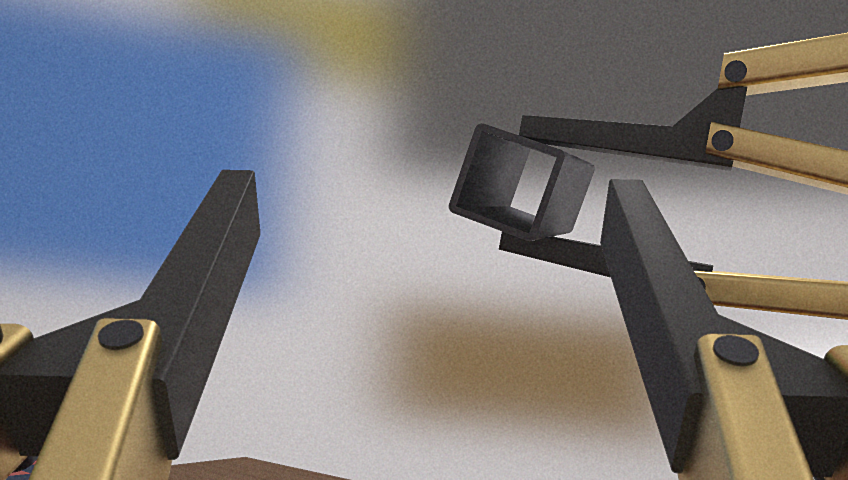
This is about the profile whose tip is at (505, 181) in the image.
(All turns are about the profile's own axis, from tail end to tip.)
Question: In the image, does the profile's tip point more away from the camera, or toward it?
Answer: Toward
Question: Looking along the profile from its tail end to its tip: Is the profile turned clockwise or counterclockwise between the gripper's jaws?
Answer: Counterclockwise
